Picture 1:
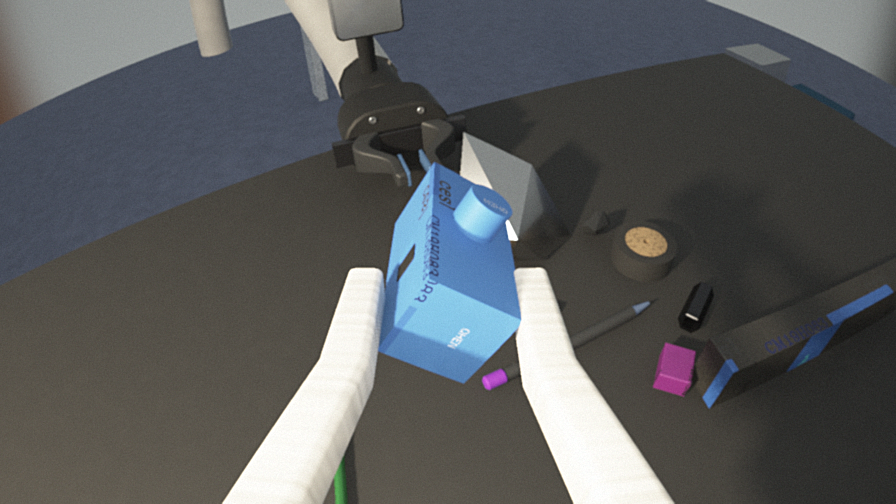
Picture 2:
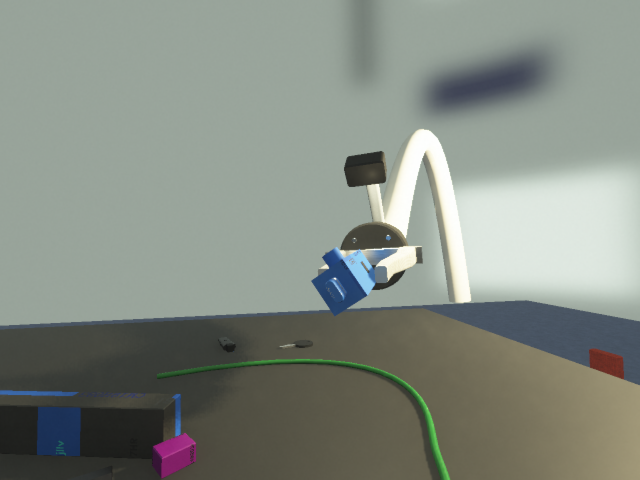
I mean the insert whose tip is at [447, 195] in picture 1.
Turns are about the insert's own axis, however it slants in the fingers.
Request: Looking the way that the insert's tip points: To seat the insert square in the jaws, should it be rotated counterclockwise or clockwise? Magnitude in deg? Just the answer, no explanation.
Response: Counterclockwise, 31 degrees
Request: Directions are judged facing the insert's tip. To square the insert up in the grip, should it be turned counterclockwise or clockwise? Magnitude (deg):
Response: Clockwise, 31 degrees
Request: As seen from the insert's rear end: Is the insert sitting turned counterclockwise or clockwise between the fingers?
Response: Clockwise
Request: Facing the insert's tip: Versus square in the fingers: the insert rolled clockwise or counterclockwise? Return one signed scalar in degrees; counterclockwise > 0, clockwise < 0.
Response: 31
